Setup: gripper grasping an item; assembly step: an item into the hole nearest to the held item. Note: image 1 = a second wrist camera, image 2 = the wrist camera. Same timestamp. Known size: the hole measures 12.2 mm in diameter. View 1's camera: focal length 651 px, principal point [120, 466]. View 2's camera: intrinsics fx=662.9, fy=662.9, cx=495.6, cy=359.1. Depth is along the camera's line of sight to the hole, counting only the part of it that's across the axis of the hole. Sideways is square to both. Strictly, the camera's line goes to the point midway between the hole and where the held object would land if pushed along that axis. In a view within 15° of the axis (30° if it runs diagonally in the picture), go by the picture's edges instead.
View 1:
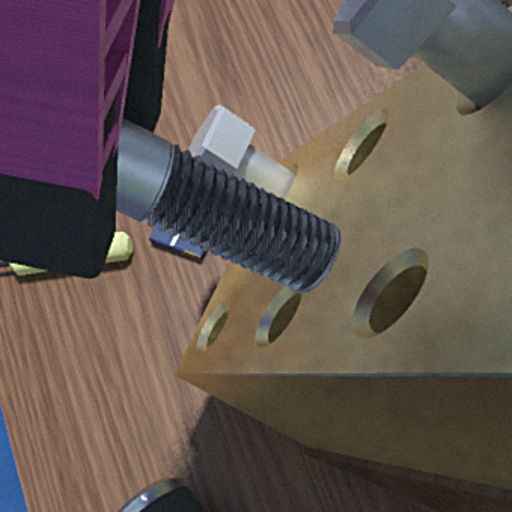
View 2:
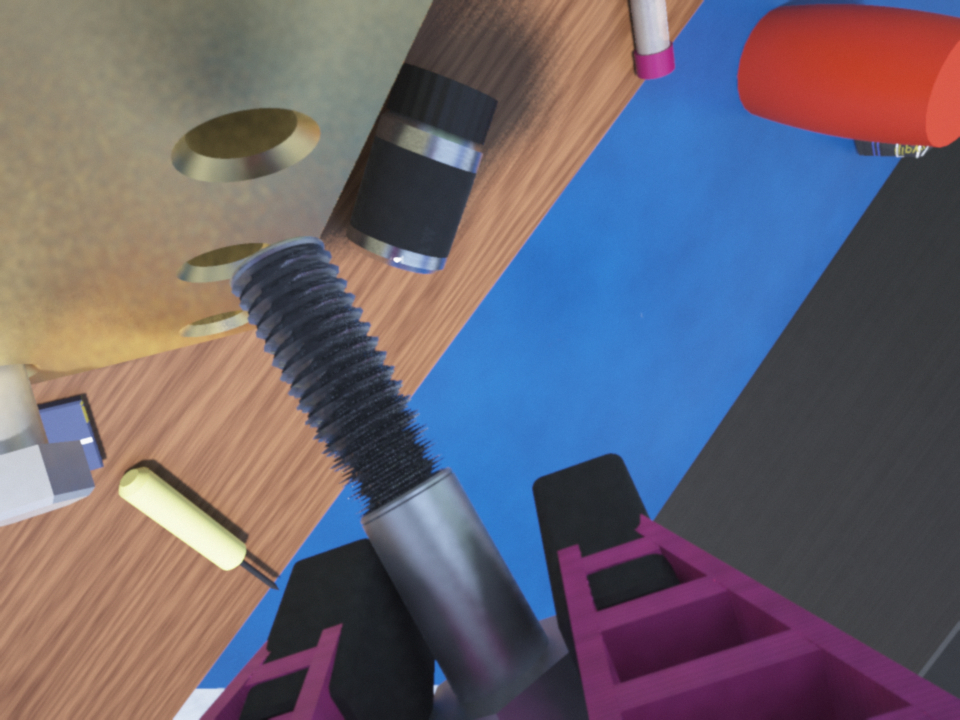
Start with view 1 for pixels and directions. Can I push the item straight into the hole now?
No. Swing the item's back end 6° up in the image and 9° farther from the camera, pivoting on its tip. Shift the item 1.4 mm up in the image and 3.9 mm closer to the camera. Then guide it straight in.

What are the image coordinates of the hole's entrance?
[387, 293]

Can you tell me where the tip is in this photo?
[317, 259]

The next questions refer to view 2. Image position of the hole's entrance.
[248, 148]

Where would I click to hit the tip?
[276, 262]

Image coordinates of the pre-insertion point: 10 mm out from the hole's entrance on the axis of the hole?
[277, 231]

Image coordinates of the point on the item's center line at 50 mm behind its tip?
[493, 650]

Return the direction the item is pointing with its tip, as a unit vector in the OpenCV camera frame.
[-0.50, -0.86, 0.08]

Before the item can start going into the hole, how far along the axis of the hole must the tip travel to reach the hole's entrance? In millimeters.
12.1 mm

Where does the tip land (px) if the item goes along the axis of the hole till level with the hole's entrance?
[243, 165]

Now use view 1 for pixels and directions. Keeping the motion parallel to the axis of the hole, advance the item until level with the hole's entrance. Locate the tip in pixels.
[373, 295]

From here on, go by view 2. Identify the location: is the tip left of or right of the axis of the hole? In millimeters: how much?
Left, 1.2 mm

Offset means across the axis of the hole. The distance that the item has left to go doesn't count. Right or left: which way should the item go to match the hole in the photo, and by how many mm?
Right, 1.2 mm
